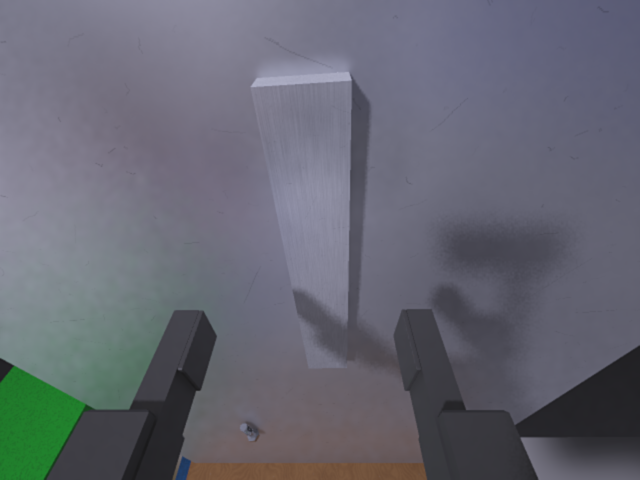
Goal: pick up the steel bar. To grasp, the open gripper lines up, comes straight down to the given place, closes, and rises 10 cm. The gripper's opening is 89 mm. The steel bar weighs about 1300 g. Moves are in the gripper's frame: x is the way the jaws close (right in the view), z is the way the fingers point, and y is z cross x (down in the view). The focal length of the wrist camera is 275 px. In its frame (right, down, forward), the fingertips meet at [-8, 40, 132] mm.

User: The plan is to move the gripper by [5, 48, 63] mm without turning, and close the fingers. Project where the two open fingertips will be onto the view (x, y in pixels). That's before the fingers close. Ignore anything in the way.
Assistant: [259, 283] and [375, 282]

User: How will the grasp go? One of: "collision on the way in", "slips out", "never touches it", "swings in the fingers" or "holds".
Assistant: holds

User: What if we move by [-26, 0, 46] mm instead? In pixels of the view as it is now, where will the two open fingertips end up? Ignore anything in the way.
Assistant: [190, 255] and [337, 254]

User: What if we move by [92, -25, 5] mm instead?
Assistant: [411, 280] and [623, 279]

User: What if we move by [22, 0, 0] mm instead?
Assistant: [256, 323] and [443, 322]
